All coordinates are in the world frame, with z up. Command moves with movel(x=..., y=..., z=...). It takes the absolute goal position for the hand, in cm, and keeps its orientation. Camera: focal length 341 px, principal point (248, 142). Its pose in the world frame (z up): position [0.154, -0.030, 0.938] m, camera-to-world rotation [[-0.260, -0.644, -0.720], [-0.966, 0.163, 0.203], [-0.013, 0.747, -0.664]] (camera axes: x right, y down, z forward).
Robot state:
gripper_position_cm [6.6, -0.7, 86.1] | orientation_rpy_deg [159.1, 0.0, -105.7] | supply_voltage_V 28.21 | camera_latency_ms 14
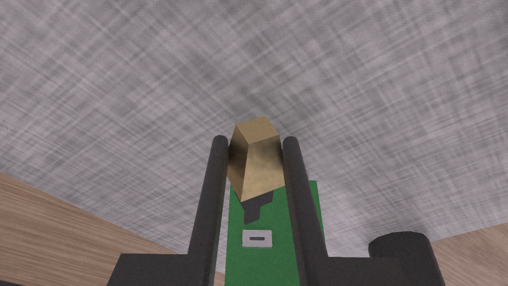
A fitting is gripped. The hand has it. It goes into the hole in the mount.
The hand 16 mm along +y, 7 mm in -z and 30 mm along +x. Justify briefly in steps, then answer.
Now at [6.6, -0.7, 86.1]
Move by [3.0, 1.6, -0.7]
x: 6.6 + 3.0 = 9.6
y: -0.7 + 1.6 = 0.9
z: 86.1 - 0.7 = 85.4
Answer: movel(x=9.6, y=0.9, z=85.4)
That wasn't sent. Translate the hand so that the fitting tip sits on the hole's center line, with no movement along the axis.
movel(x=6.5, y=-1.0, z=85.9)
